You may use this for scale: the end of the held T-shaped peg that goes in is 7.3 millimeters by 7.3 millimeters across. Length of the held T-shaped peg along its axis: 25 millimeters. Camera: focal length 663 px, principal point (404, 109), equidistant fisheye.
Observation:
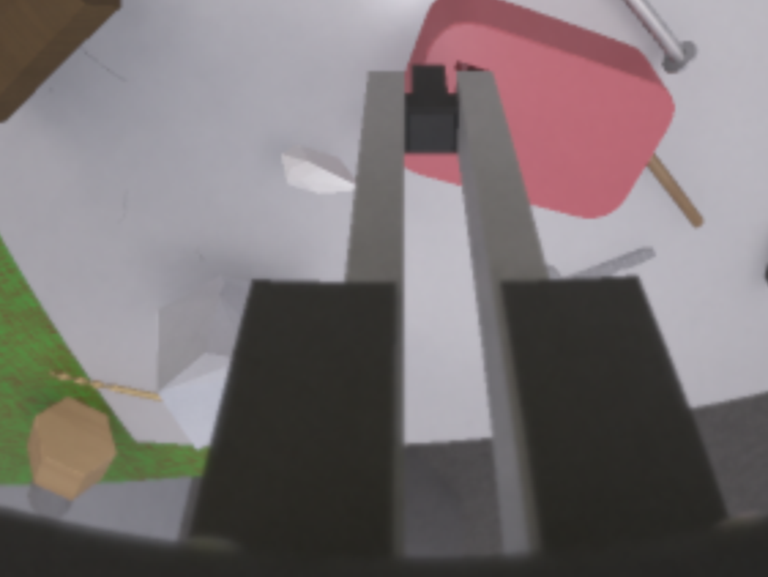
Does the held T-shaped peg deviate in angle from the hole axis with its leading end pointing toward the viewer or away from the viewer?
away

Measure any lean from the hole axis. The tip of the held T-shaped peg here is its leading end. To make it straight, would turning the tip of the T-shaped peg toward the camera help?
Yes

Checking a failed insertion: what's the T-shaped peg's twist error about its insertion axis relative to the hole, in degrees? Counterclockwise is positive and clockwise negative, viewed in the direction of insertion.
18°

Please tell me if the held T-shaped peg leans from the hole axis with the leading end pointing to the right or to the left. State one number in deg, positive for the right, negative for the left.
-1

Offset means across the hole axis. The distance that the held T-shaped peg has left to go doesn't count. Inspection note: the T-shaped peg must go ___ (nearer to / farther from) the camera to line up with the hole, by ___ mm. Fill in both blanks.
Farther from, 3.4 mm

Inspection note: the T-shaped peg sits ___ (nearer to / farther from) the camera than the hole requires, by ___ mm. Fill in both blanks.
Nearer to, 3.4 mm
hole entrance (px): (467, 79)
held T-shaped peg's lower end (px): (427, 78)
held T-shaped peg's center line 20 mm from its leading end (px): (430, 121)
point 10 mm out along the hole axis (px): (470, 101)
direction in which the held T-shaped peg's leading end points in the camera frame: [0.00, -0.46, 0.89]
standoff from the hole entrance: 4.1 mm
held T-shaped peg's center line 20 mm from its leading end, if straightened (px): (429, 125)
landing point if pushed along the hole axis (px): (427, 70)
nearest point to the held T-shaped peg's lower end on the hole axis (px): (468, 88)
